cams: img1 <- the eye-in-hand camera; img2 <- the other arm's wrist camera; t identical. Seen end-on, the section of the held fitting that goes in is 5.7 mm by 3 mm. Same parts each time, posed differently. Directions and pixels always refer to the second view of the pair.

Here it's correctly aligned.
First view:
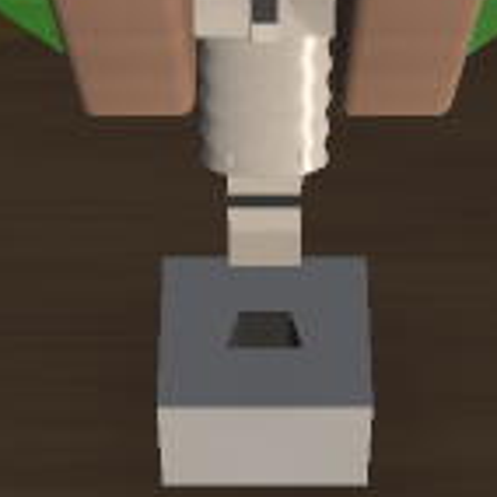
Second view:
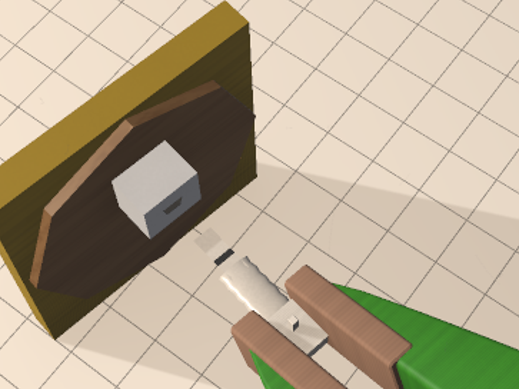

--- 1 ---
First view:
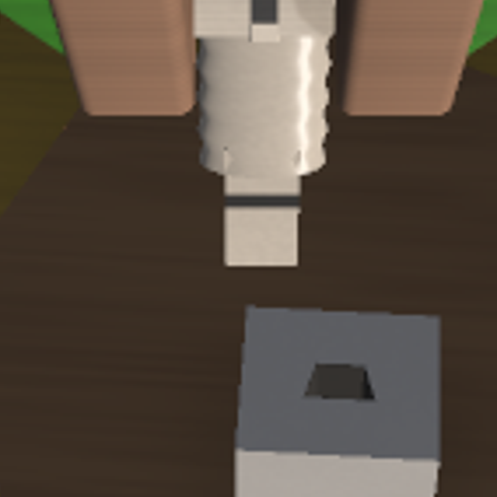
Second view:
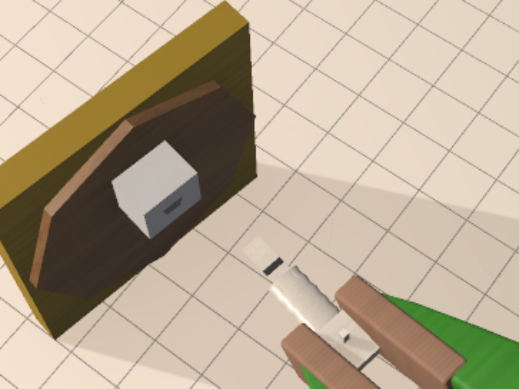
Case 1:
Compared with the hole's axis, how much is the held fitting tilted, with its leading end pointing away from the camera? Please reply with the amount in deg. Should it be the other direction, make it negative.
0

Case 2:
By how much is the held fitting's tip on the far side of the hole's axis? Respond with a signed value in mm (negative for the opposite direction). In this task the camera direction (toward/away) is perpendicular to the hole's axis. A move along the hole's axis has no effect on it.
-0.3

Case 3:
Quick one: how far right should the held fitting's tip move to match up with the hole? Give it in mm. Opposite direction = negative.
-7.3
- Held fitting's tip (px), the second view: (250, 245)

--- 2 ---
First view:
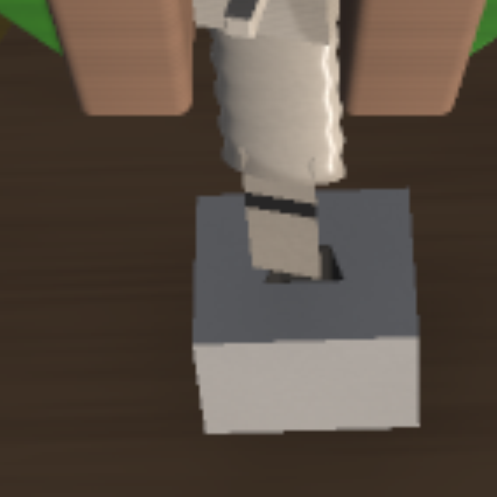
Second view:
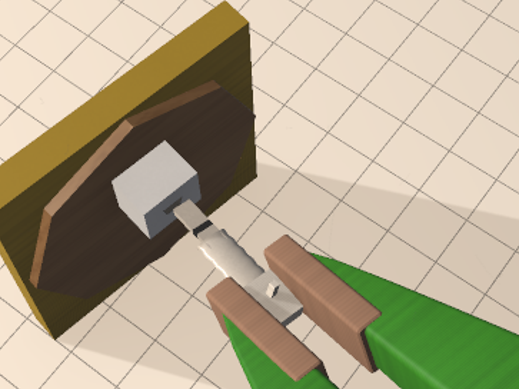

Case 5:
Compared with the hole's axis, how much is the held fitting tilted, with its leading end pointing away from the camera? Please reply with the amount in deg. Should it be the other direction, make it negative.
0

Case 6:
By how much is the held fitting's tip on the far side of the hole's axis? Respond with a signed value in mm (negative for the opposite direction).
-0.5

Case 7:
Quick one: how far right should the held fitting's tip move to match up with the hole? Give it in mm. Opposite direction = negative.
-1.1
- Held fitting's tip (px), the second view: (180, 207)

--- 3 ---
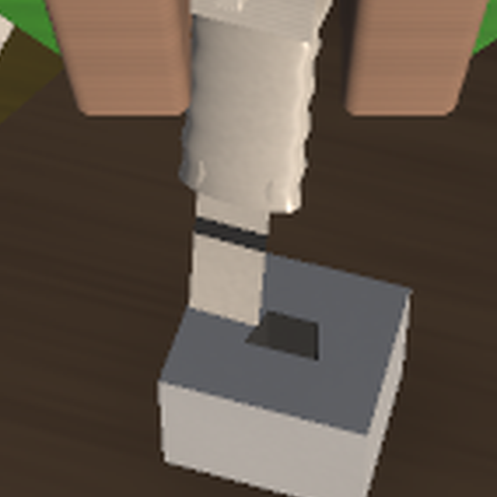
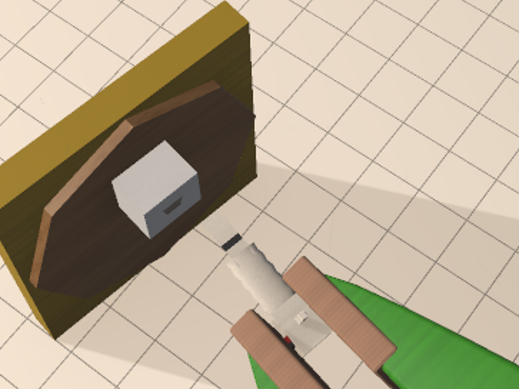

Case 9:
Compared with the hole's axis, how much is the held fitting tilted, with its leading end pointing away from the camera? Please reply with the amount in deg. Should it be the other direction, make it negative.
-12

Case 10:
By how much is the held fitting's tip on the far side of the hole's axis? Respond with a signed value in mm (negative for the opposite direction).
-4.7

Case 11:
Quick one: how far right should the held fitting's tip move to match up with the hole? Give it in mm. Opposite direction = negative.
-4.5
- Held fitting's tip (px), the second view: (208, 218)
